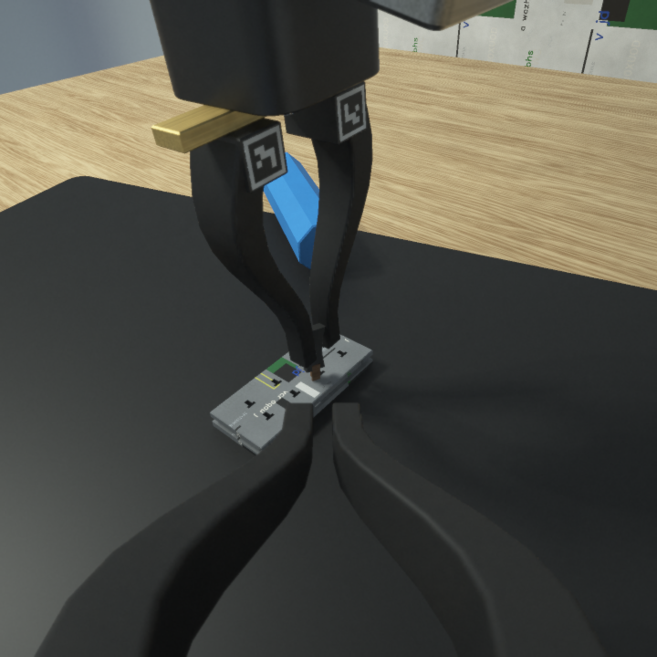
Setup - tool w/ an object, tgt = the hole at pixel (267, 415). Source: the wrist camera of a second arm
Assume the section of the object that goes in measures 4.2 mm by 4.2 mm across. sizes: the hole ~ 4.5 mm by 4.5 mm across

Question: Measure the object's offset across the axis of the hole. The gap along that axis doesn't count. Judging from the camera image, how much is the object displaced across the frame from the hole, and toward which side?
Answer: 23 mm toward the right

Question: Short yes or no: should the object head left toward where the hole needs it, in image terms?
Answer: Yes

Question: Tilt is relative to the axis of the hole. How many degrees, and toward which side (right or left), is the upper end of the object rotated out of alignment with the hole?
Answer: 3.8° to the right

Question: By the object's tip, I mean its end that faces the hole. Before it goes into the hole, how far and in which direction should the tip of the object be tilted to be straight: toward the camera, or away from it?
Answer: 2.8° away from the camera

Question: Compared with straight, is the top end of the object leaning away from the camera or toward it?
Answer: Away

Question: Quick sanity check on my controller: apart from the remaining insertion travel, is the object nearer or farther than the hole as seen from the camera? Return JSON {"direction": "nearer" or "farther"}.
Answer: {"direction": "farther"}

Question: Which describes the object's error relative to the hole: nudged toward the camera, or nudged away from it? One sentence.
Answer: It's nudged away from the camera.
